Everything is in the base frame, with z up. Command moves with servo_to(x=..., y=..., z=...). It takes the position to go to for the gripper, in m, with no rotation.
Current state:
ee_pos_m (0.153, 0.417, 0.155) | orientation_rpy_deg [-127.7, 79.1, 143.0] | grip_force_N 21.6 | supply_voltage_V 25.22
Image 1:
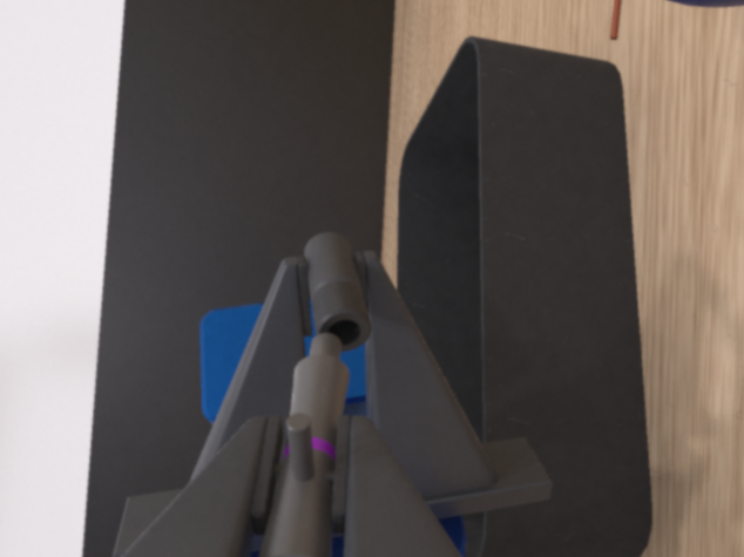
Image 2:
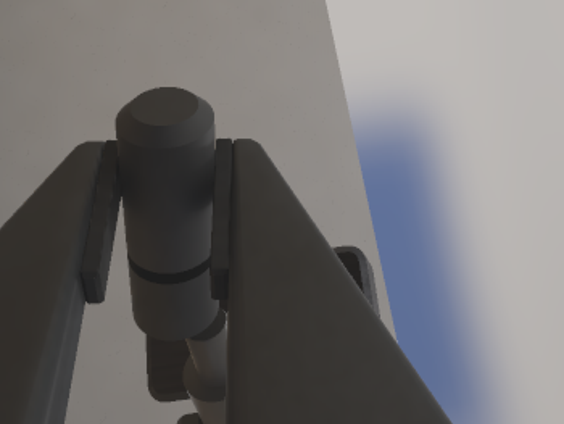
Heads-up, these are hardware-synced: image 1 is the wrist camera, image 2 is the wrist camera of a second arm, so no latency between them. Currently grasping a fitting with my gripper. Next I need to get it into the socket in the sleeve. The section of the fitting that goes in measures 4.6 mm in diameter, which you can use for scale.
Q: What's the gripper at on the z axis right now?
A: 0.155
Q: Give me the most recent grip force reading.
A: 21.6 N
